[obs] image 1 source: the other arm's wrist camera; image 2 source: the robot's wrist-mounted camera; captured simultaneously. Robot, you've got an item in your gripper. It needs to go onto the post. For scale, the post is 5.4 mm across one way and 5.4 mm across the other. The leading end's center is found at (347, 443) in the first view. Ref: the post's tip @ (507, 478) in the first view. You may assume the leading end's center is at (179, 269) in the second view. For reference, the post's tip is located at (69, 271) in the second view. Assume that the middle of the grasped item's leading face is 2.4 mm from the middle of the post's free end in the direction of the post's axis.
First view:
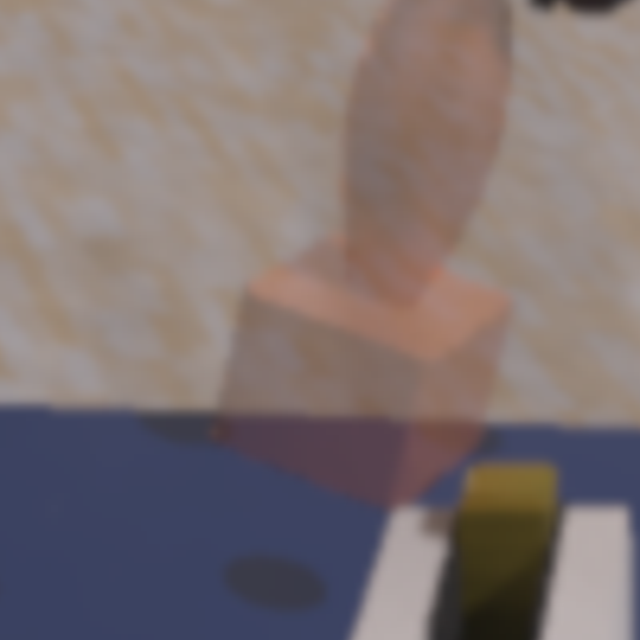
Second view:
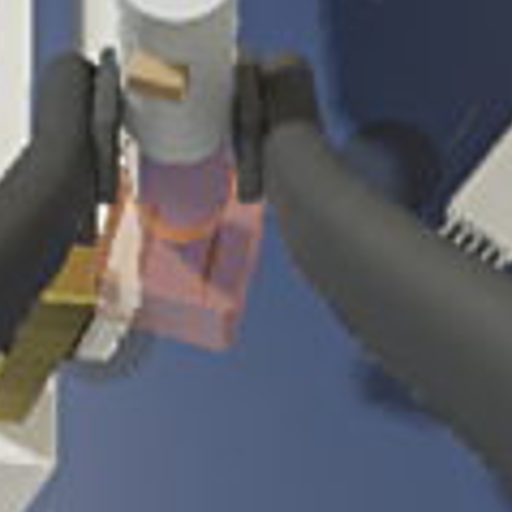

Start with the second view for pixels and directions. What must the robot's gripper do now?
Tilt the item's back end 15° to the right, pivoting on its leading end. Twist it 16° anticlockwise, as seen from its back end. Shift the item 9.7 mm to the left. Then push it straight on.
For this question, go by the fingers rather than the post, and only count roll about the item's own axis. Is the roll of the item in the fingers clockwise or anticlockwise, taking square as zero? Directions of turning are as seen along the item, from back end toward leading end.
Clockwise
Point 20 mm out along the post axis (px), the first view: (497, 173)
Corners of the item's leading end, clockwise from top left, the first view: (204, 443), (302, 374), (482, 443), (397, 518)
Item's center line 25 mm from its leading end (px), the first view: (436, 66)
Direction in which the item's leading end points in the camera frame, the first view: [-0.26, 0.93, 0.27]
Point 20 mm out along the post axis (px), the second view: (118, 183)
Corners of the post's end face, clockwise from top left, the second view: (46, 247), (92, 251), (91, 295), (45, 291)
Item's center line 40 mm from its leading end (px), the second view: (176, 76)
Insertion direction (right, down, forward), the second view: [-0.23, 0.52, 0.82]
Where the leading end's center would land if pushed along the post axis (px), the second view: (172, 278)
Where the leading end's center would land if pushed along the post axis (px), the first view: (349, 478)
